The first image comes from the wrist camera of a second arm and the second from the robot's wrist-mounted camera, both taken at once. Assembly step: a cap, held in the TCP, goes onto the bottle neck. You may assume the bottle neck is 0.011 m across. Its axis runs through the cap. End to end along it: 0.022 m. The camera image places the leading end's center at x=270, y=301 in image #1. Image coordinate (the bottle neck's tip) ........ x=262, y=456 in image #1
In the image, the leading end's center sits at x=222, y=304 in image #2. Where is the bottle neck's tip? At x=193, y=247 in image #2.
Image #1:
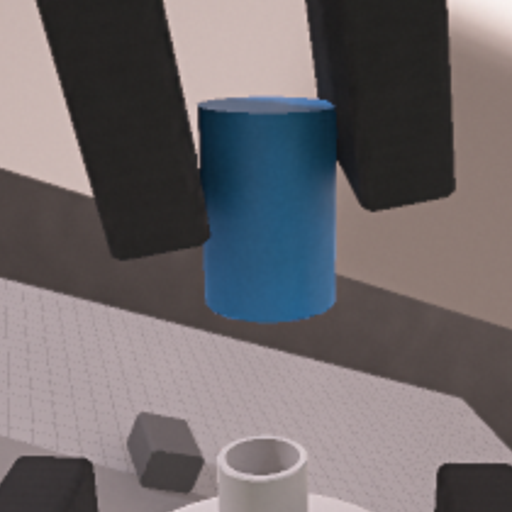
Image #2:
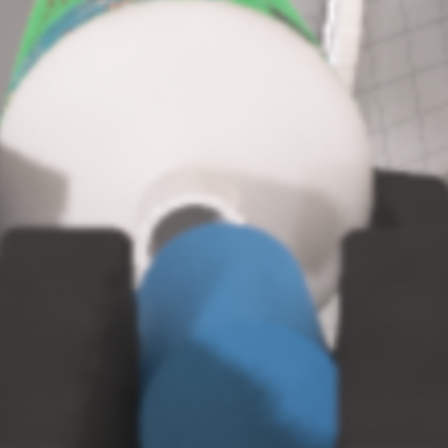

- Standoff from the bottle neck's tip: 19.1 mm
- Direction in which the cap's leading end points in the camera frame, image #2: [-0.16, -0.14, 0.98]
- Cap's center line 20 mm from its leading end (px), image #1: x=267, y=123

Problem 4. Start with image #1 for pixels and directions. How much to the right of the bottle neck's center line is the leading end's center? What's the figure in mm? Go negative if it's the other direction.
+1.3

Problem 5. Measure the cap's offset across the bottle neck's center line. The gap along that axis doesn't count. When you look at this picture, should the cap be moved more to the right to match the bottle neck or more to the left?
left
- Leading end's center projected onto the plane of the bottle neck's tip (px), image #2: x=207, y=231
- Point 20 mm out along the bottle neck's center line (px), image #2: x=206, y=327
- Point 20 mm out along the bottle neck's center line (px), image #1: x=259, y=298

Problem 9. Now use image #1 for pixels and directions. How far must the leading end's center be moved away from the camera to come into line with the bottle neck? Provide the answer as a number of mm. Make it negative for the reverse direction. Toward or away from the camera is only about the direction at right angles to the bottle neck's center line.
-1.7

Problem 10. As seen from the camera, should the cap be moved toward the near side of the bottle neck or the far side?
near
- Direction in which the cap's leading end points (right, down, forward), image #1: [-0.01, 0.94, 0.35]
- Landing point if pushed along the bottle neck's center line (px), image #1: x=273, y=449
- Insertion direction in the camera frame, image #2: [-0.16, -0.14, 0.98]

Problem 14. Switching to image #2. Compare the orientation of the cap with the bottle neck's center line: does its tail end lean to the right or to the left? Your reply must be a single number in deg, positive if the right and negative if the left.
0
